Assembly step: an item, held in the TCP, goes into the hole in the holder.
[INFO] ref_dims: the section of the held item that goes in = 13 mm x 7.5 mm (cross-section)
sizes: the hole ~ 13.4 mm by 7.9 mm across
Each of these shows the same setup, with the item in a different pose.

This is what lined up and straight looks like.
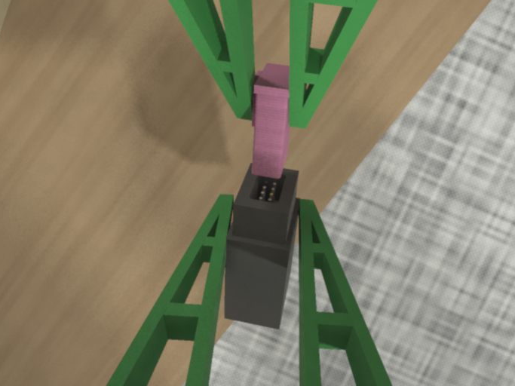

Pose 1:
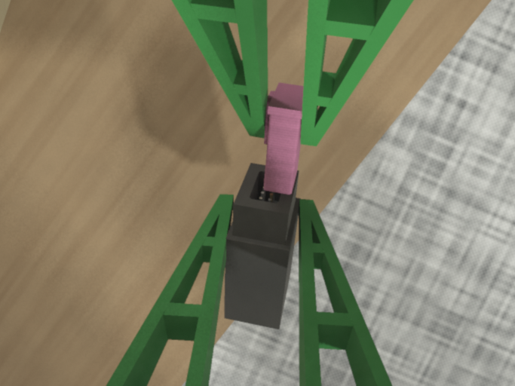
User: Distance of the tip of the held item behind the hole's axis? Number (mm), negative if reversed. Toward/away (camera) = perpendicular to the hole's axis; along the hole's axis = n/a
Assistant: +0.7
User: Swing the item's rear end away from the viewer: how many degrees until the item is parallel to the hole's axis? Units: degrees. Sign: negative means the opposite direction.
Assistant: 0
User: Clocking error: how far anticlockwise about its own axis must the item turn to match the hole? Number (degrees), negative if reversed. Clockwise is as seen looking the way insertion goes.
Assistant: 0
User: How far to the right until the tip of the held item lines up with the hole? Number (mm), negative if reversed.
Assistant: -3.3
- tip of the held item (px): (281, 179)
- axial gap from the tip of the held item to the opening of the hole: 2.3 mm

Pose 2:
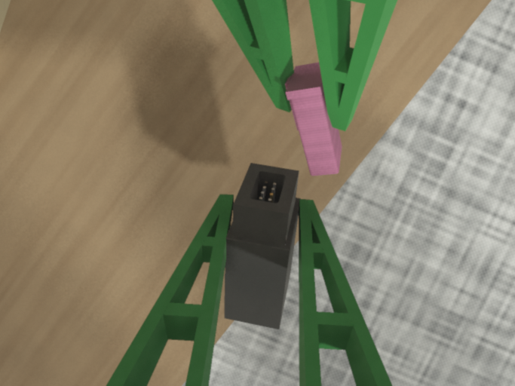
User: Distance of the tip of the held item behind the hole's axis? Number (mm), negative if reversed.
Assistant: +2.6
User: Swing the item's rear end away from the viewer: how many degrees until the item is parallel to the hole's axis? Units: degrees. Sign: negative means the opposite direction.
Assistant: +2
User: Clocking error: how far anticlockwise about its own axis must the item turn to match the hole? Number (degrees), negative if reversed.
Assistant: +1
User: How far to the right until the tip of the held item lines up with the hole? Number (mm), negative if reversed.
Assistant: -14.9
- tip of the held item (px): (326, 160)
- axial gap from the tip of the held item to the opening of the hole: 9.0 mm

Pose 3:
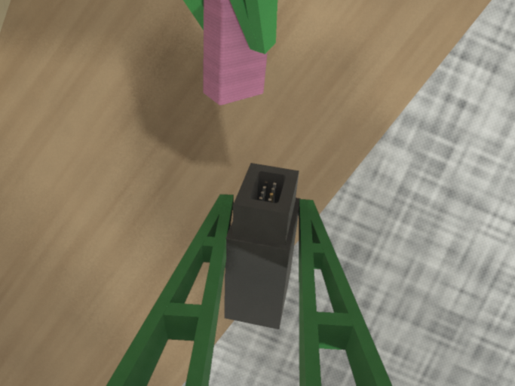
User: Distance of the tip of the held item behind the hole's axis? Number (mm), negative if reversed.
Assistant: -0.6
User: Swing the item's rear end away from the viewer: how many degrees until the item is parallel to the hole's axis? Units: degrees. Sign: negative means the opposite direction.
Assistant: +2
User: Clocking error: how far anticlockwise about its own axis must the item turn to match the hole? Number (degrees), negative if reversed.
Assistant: +40
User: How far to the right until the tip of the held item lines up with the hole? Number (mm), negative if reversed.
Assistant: +10.2
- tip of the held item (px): (233, 93)
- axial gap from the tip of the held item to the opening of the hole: 27.6 mm

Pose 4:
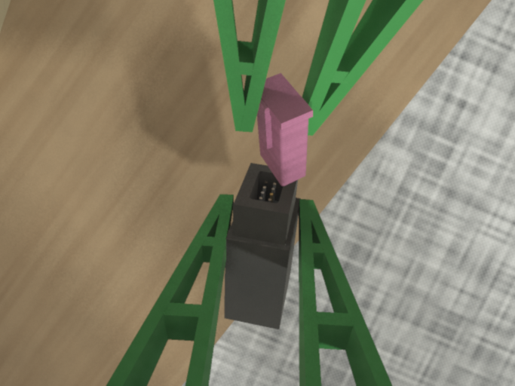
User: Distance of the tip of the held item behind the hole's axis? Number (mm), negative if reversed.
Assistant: +1.6
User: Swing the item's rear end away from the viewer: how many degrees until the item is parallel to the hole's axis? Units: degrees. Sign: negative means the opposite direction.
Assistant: +19
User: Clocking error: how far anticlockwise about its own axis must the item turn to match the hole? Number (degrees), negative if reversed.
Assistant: -39
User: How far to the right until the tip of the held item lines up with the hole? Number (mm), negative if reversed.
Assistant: -3.3
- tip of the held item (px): (282, 164)
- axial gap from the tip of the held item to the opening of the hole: 6.5 mm
